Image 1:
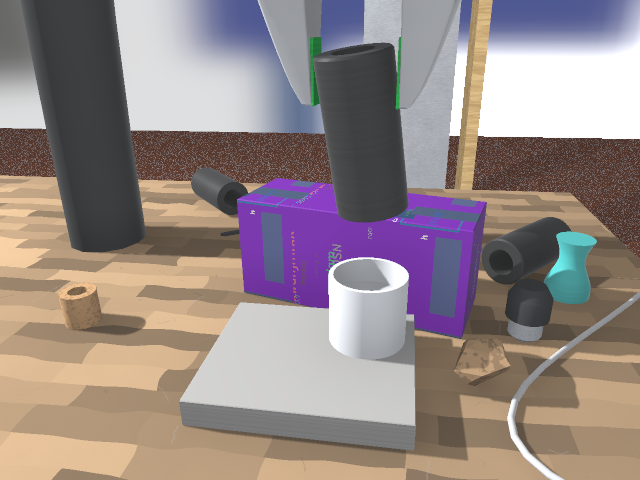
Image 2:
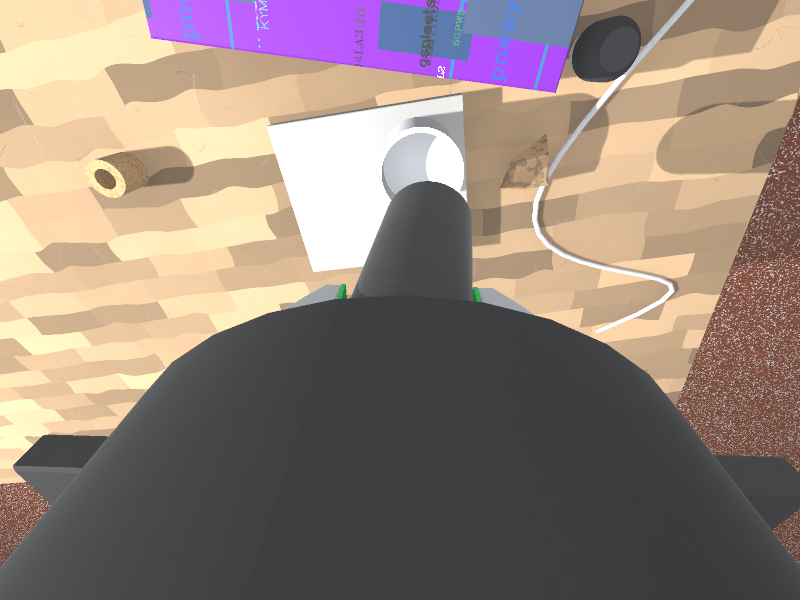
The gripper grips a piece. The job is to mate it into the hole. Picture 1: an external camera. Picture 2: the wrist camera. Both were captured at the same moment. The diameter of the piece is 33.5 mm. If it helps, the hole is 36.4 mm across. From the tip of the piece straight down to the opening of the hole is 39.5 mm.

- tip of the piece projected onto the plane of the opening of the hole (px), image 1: (370, 281)
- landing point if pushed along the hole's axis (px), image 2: (425, 193)
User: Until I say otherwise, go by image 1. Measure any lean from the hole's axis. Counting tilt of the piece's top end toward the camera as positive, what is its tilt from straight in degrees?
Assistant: 5°
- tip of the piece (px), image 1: (372, 206)
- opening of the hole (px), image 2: (420, 175)
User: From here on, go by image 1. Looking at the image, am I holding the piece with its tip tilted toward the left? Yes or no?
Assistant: No
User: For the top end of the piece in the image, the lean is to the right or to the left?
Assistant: left
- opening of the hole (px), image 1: (368, 273)
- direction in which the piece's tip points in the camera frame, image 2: [0.15, -0.64, 0.76]
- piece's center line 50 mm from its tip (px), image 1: (359, 99)
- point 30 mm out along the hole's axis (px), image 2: (421, 194)
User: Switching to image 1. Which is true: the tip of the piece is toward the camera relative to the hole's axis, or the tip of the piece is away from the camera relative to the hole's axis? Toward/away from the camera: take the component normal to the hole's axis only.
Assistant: toward
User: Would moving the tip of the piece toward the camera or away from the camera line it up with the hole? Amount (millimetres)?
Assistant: away, 8.8 mm
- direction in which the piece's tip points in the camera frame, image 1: [0.16, 0.88, 0.45]
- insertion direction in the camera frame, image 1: [0.01, 0.92, 0.39]
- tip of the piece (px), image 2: (428, 223)
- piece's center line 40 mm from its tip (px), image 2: (415, 286)
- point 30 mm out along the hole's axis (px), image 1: (370, 219)
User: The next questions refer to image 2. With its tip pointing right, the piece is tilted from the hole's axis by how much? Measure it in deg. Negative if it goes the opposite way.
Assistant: 8
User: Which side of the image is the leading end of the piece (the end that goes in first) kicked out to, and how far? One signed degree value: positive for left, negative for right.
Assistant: -8°
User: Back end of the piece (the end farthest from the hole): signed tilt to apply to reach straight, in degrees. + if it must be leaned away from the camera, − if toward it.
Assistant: -6°
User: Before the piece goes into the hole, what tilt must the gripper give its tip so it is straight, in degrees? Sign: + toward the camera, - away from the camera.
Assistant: -6°
